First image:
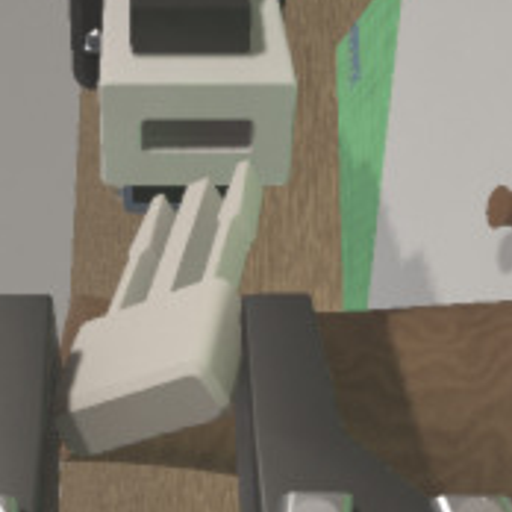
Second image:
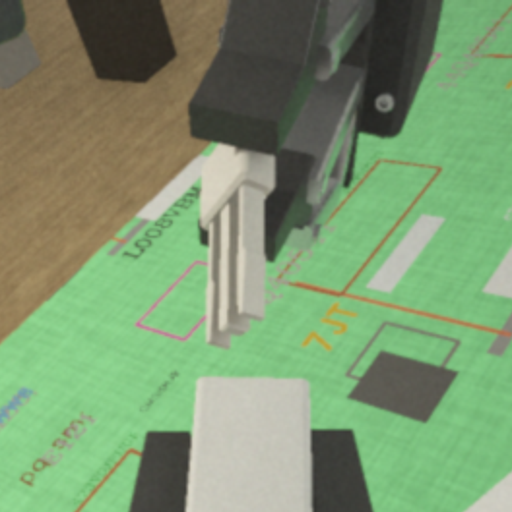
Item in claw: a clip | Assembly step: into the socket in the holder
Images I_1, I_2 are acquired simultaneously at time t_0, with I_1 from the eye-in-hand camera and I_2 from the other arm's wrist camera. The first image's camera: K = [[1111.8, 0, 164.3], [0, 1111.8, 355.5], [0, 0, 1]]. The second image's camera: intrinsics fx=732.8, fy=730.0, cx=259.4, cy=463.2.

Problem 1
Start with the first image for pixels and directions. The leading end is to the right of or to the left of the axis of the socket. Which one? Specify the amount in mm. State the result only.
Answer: 0.9 mm right
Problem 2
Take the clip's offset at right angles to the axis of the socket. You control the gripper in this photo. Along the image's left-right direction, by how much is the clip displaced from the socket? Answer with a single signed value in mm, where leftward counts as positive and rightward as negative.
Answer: -0.9 mm
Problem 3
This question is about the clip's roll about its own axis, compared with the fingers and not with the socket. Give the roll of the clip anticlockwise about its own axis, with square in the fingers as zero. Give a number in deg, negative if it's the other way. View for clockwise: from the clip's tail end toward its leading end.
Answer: +30
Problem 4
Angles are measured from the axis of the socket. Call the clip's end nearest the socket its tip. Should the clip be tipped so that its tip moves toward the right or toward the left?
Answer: Its tip should move toward the left.
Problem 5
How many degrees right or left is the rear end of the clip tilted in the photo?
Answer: 12° left.
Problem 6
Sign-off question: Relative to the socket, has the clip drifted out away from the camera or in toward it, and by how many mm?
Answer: In toward the camera, 4.2 mm
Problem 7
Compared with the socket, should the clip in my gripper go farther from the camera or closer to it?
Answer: It should go farther from the camera.
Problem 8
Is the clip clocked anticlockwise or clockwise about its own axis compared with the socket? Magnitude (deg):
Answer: 31 deg anticlockwise
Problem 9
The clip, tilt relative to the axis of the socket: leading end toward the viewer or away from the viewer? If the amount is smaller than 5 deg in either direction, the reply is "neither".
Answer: neither
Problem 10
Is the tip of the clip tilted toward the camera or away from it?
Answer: away
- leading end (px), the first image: [208, 194]
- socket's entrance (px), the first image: [197, 136]
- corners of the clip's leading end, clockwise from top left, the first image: [152, 198], [247, 159], [264, 190], [170, 226]
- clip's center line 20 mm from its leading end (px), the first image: [179, 279]
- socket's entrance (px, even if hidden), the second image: [253, 428]
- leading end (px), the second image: [234, 331]
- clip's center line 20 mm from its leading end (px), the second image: [235, 244]
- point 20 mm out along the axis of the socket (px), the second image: [256, 341]
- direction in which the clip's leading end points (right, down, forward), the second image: [0.00, 0.95, -0.33]
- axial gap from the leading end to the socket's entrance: 22.9 mm
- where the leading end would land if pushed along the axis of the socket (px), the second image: [229, 429]
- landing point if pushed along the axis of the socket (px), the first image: [201, 110]
